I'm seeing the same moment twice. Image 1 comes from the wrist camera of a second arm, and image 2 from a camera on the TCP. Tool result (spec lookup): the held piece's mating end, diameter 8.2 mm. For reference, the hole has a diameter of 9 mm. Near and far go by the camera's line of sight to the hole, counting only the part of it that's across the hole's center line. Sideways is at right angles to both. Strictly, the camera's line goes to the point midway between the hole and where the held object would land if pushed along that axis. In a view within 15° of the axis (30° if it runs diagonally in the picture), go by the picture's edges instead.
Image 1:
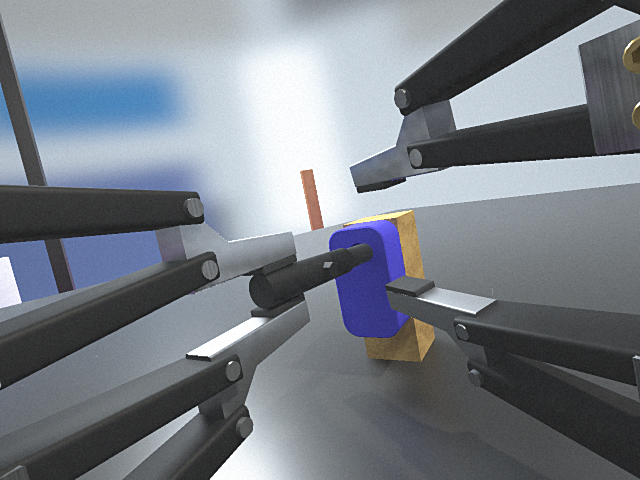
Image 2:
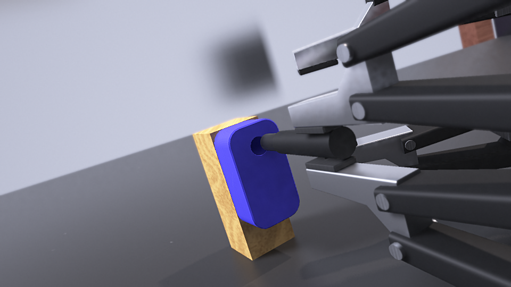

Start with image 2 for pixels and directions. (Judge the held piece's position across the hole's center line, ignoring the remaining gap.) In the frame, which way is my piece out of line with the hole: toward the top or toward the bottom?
top

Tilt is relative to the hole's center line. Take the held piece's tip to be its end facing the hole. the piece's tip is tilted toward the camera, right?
no

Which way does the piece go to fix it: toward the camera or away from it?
Toward the camera, 4 mm.
